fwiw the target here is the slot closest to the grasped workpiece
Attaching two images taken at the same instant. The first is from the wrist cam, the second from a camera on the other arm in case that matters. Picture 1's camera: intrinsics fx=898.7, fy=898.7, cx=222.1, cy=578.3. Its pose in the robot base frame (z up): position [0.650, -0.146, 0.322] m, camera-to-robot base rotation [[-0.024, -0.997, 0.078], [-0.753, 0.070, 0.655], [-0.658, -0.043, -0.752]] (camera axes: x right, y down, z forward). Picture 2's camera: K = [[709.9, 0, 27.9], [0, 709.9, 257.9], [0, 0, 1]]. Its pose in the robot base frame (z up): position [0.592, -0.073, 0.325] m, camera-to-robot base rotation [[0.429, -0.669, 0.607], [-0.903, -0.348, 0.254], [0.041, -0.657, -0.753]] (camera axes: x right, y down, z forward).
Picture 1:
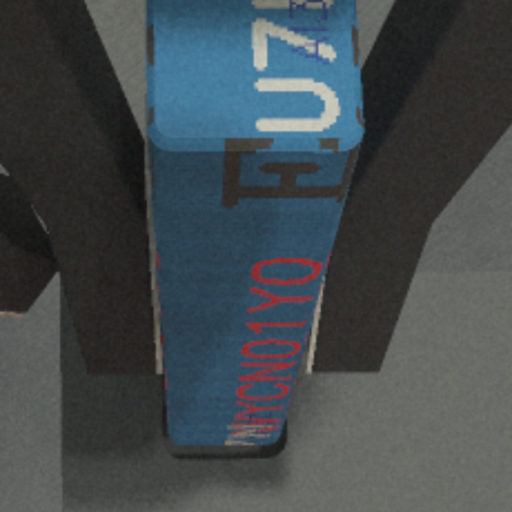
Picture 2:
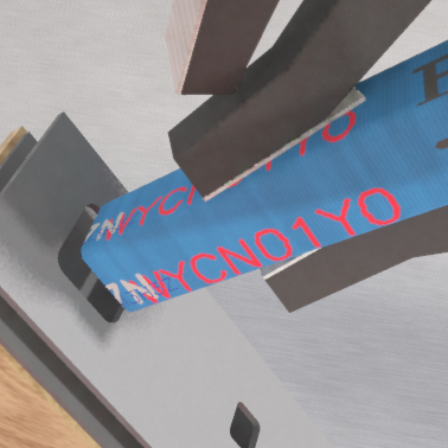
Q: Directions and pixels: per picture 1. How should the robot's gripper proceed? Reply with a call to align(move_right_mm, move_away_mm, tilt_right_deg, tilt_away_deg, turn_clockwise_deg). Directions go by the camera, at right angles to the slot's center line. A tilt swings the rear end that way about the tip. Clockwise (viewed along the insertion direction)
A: align(0.2, 0.4, 0, -7, 0)
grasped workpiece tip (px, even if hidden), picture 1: [223, 393]
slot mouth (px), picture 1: [224, 398]
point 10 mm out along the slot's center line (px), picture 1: [226, 380]
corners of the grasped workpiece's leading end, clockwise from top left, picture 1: [171, 346], [273, 345], [276, 441], [172, 443]
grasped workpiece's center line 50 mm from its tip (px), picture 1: [239, 213]
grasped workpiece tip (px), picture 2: [115, 258]
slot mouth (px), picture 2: [102, 262]
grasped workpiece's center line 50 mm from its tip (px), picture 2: [345, 163]
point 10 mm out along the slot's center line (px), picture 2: [137, 250]
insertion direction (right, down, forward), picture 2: [-0.64, 0.24, 0.72]
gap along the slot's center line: 4.1 mm
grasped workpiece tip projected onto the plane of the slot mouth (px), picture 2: [101, 263]
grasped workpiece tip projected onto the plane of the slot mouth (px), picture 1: [222, 400]
